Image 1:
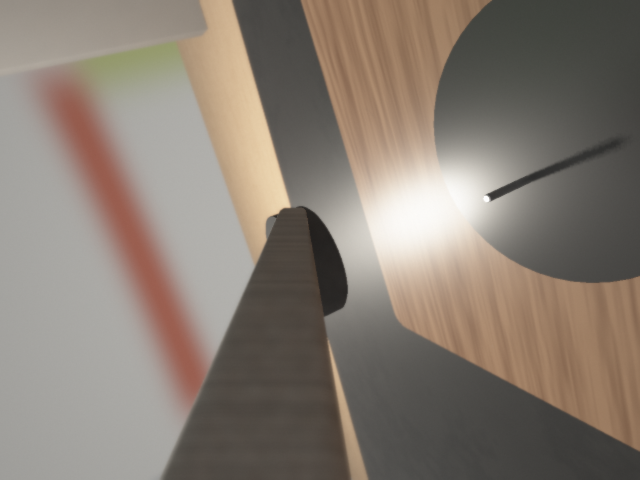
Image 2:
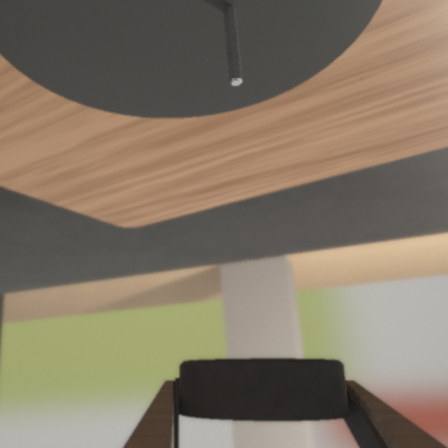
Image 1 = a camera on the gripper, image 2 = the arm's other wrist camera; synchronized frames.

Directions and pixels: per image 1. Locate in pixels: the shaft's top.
(486, 198)
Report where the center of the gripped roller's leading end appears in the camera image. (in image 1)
(319, 257)
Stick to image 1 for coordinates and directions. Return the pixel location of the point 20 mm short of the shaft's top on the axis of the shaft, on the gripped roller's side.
(443, 219)
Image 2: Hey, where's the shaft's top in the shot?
(236, 83)
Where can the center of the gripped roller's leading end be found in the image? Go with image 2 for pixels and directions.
(259, 360)
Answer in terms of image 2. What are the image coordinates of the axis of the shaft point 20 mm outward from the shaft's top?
(243, 159)
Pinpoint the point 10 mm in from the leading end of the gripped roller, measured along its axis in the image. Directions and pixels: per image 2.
(261, 411)
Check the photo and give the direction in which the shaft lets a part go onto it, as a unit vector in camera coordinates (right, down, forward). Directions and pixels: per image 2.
[-0.05, -0.95, 0.32]
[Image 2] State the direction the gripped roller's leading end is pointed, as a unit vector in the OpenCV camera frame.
[0.00, -0.95, 0.32]
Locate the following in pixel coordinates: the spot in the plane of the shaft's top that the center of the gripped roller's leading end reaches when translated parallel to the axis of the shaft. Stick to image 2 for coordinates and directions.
(234, 99)
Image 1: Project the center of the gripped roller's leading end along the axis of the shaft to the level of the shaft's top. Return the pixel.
(471, 189)
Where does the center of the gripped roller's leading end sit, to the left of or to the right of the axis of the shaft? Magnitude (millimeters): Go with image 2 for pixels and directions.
Left, 0.8 mm
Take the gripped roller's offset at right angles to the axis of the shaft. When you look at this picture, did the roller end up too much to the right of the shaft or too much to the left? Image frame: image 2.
left
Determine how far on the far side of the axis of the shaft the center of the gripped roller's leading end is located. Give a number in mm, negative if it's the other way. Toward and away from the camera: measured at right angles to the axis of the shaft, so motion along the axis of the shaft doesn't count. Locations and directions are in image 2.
6.9
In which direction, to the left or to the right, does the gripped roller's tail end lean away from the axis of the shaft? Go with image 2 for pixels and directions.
Left
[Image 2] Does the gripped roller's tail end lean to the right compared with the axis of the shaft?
No
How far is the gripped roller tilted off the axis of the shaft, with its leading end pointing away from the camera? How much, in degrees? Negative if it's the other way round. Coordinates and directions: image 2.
0.5
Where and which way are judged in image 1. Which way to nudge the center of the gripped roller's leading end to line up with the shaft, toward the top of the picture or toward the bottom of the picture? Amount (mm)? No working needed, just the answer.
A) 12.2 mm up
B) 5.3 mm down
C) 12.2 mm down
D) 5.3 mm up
B
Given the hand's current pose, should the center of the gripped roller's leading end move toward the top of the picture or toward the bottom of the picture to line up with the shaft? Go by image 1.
Down
